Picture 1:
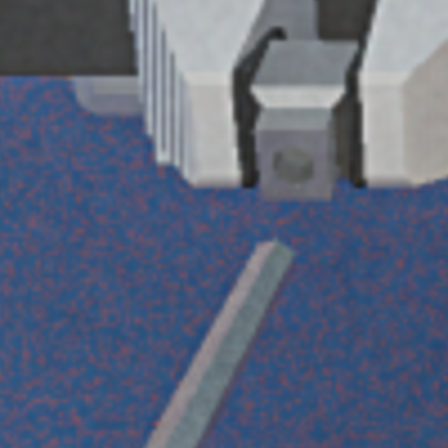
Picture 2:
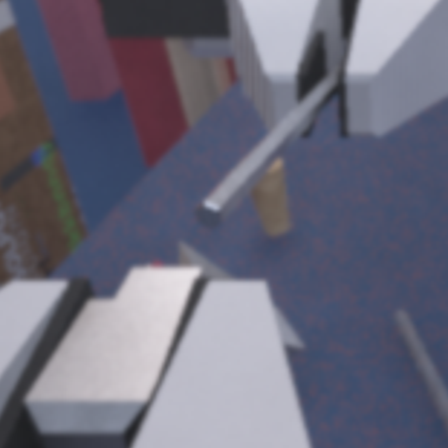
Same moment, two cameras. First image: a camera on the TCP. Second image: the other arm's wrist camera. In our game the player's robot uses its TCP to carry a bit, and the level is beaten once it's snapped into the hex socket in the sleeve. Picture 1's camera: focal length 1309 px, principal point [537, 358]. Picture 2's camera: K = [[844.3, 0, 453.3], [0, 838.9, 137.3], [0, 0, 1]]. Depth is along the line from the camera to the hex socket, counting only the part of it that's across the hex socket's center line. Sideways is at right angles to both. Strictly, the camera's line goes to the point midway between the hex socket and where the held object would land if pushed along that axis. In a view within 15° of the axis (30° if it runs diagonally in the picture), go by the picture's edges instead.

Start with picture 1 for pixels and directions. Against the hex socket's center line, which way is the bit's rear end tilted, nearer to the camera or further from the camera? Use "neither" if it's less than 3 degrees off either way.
Further

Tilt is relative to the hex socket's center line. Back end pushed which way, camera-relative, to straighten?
Toward the camera.

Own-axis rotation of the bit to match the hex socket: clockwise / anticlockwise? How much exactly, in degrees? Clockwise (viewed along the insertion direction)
Anticlockwise, 8 degrees

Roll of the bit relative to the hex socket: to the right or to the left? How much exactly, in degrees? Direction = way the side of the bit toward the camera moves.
Right, 8 degrees

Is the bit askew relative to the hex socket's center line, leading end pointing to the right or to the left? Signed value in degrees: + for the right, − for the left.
+7

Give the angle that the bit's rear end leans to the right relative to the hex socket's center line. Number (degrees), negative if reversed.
-7

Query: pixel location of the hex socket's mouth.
[293, 165]

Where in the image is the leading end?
[276, 256]

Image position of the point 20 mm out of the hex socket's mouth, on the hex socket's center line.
[263, 257]

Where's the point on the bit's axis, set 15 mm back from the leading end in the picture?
[226, 351]

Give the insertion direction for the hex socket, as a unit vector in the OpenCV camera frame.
[-0.01, -0.56, 0.83]

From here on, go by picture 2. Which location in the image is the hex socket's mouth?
[172, 299]

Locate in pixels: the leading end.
[207, 216]

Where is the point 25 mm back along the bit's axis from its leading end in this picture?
[272, 147]

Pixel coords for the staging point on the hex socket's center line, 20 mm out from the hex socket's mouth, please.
[217, 210]

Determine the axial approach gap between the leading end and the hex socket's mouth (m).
0.0191 m

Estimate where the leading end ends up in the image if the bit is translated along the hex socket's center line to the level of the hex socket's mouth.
[163, 302]

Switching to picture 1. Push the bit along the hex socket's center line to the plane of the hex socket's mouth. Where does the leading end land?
[303, 168]

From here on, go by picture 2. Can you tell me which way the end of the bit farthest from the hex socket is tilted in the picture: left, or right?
Right

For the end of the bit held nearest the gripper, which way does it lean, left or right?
right

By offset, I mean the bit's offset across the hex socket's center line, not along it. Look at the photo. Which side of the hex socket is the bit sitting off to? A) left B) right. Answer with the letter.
A
